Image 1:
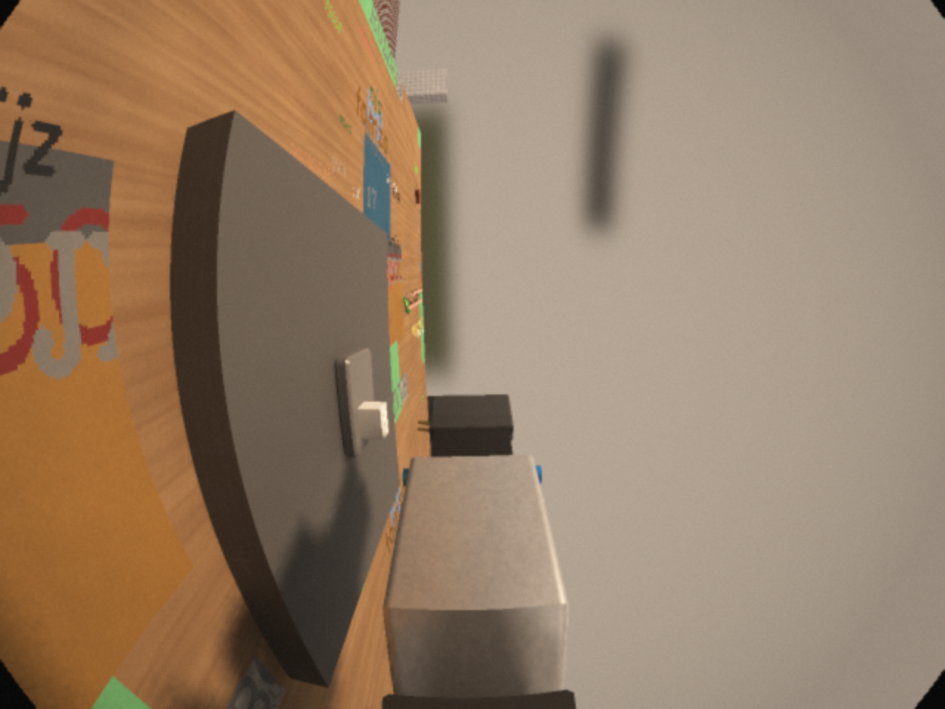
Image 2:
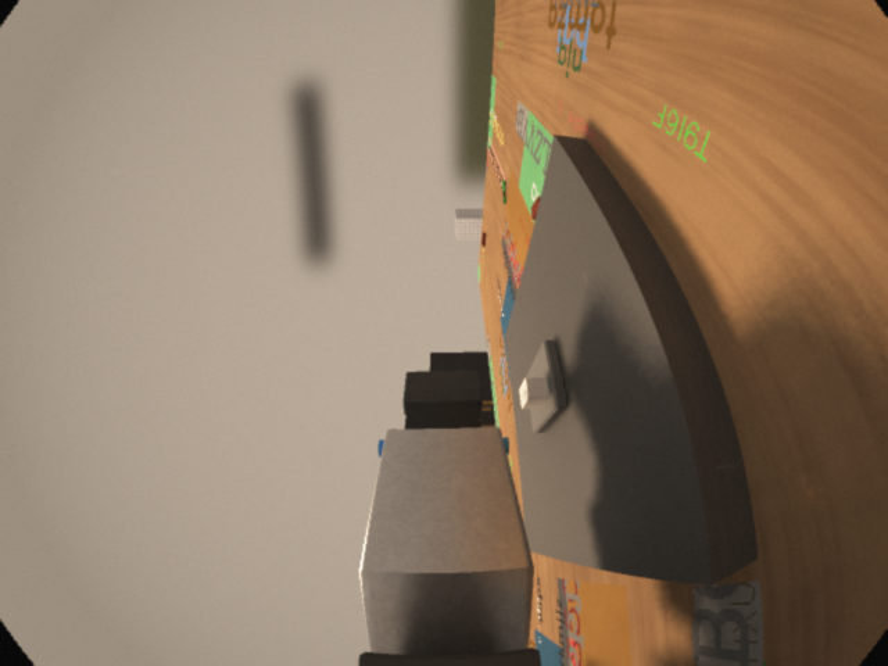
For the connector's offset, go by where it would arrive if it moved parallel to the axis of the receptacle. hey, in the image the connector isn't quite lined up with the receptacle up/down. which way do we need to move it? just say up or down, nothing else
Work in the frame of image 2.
up

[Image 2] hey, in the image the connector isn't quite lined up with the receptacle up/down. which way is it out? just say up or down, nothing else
down

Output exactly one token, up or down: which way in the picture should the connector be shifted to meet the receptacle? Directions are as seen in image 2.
up

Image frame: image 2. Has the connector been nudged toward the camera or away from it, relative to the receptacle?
Toward it

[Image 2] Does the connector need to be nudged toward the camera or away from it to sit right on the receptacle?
Away from it
